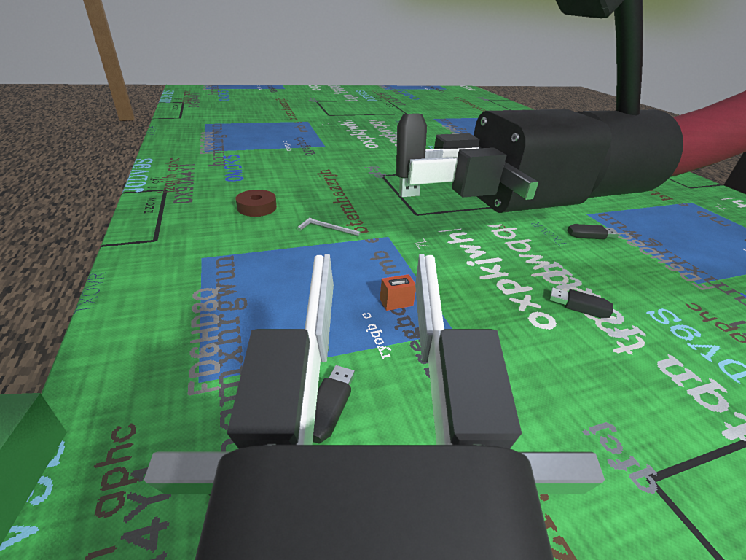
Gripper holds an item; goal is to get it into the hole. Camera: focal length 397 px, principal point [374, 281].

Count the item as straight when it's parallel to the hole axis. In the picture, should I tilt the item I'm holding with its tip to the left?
Yes
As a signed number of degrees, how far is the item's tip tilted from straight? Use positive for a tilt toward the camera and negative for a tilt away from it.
+10°
